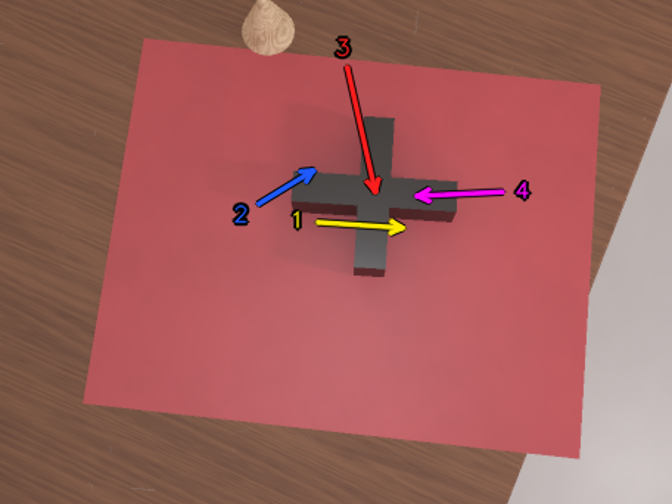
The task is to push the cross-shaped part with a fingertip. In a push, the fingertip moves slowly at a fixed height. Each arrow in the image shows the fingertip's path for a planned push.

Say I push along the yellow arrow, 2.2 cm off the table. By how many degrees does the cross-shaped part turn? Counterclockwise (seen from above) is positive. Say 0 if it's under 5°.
32
